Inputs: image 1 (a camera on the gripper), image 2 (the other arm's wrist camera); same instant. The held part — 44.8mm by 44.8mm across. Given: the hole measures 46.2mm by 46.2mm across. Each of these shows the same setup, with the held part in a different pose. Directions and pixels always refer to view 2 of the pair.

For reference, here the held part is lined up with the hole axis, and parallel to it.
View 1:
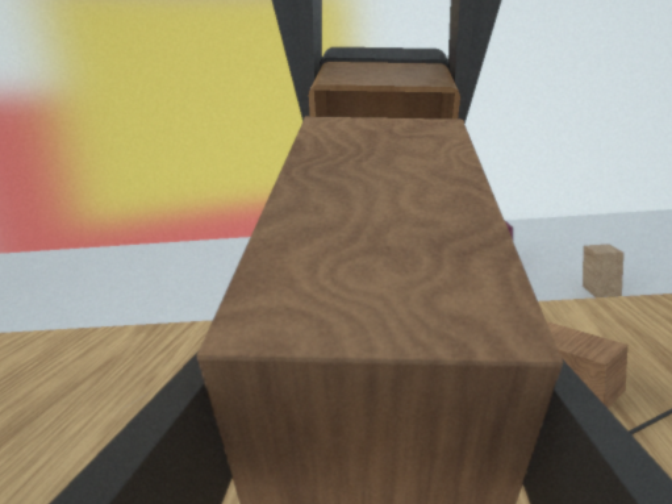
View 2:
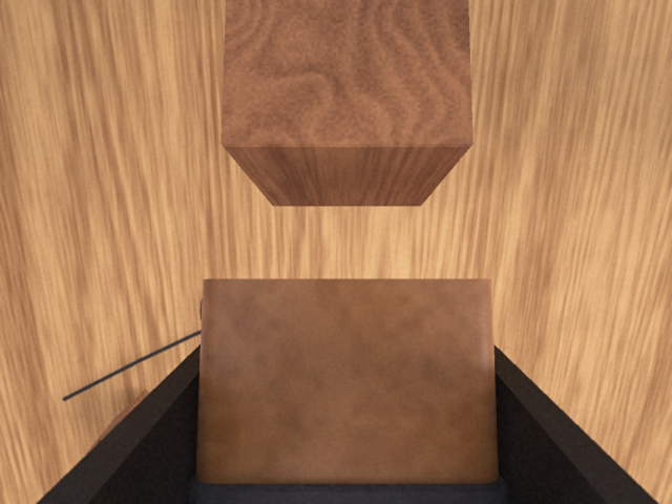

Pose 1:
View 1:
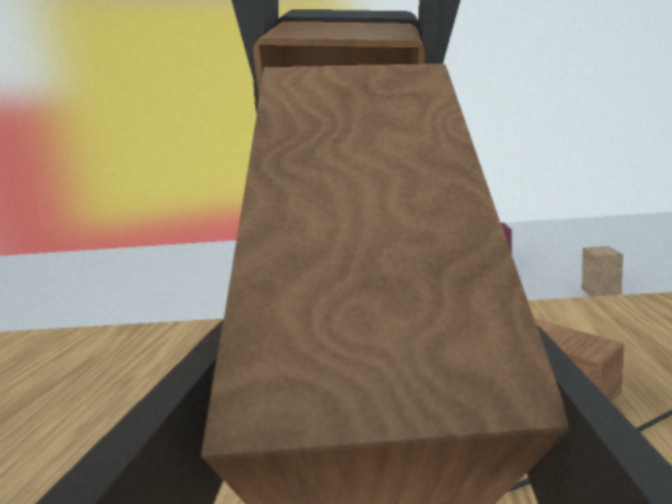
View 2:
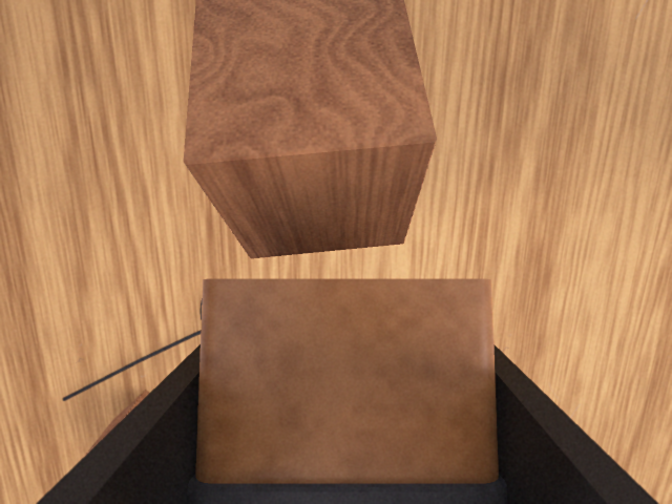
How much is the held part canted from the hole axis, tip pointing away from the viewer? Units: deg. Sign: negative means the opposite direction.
-17
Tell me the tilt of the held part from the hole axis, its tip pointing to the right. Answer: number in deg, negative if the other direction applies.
5
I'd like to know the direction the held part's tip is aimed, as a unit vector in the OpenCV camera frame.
[0.10, 0.92, -0.37]

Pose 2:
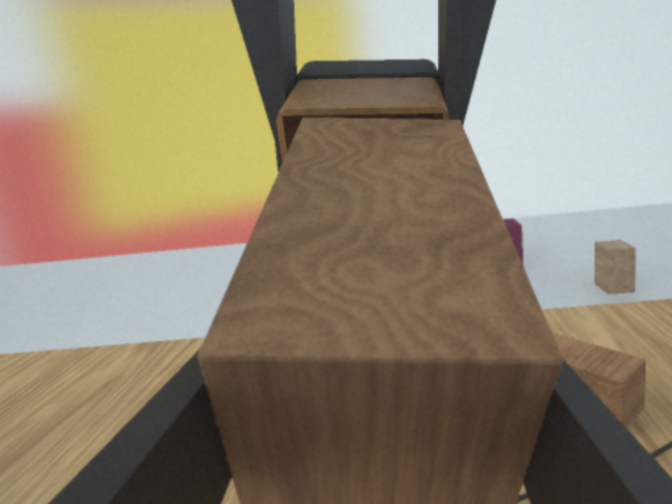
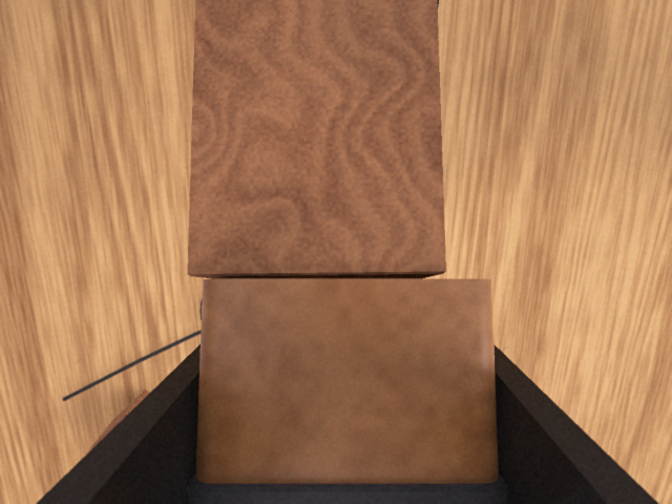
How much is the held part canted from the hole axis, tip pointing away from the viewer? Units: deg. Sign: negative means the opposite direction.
0
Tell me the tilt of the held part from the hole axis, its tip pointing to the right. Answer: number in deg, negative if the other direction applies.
1
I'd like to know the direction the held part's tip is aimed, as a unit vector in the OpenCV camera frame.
[0.01, 1.00, -0.09]

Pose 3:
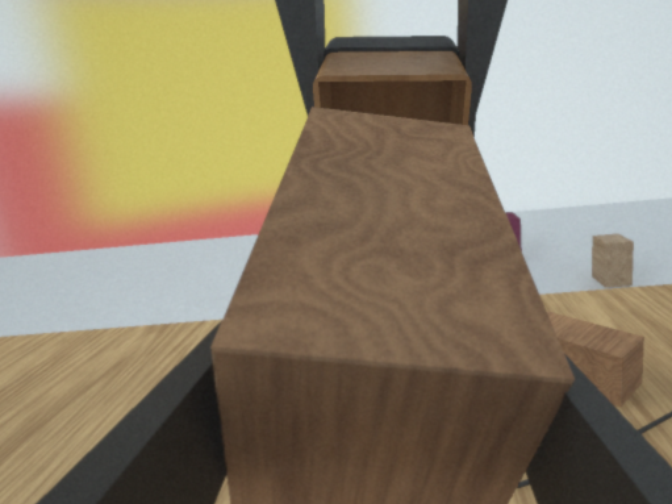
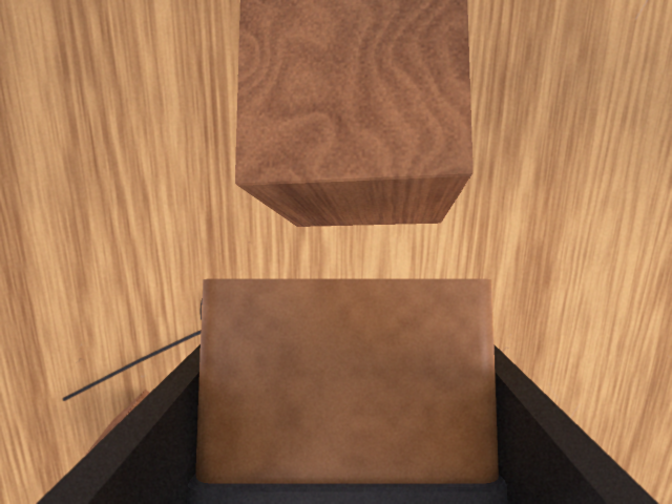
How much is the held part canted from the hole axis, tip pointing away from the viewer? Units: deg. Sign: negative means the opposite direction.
0
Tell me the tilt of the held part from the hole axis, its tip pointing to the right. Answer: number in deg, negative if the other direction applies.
0
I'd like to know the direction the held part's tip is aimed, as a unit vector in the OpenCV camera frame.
[0.00, 1.00, -0.09]
